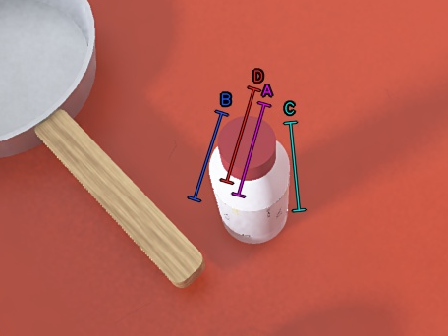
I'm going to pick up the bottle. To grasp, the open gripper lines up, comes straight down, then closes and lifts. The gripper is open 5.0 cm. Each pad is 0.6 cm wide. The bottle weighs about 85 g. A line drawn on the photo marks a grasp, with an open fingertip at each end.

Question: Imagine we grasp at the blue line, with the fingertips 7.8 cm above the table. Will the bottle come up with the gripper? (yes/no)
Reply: no
